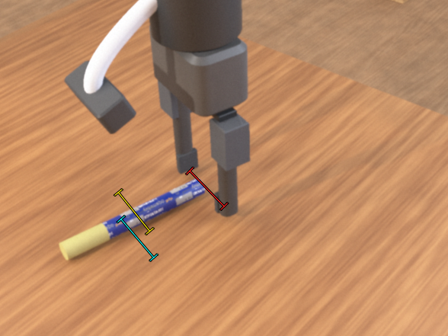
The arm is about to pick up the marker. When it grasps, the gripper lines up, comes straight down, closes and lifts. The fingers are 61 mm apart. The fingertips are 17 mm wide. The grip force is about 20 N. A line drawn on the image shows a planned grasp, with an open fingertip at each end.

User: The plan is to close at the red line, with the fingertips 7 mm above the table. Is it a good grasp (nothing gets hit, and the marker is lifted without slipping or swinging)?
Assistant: Yes
